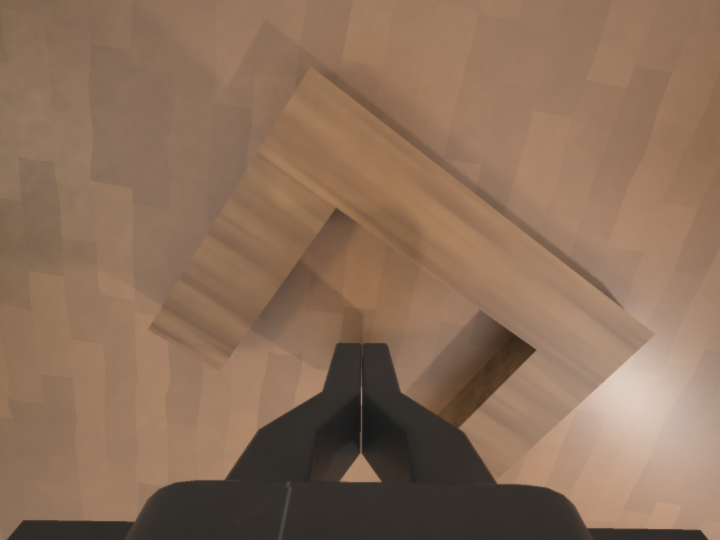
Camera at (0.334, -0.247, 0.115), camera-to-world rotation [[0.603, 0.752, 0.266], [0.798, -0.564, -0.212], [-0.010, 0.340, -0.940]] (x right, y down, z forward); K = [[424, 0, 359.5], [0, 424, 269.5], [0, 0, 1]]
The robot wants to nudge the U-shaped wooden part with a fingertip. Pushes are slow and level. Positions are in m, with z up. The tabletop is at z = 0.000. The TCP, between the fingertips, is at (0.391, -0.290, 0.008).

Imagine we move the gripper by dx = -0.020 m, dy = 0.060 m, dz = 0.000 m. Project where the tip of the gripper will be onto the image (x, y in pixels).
(502, 195)

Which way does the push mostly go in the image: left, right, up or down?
up

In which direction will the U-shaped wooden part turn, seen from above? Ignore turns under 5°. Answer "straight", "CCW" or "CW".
straight

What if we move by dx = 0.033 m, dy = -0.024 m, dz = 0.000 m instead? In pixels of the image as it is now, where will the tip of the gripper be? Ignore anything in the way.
(363, 480)

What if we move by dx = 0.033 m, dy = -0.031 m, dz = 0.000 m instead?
(346, 490)
